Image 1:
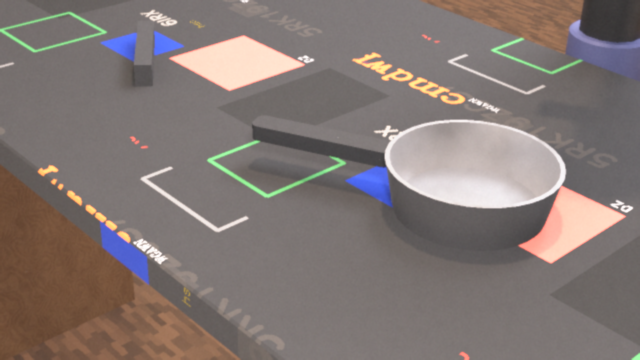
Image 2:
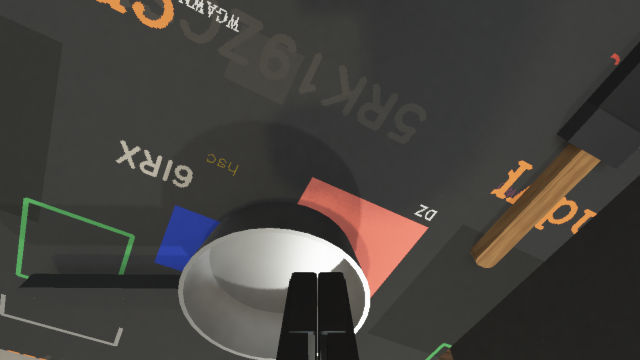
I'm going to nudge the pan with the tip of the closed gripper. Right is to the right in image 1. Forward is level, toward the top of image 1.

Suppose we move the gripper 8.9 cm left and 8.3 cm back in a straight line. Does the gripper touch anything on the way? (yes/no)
no
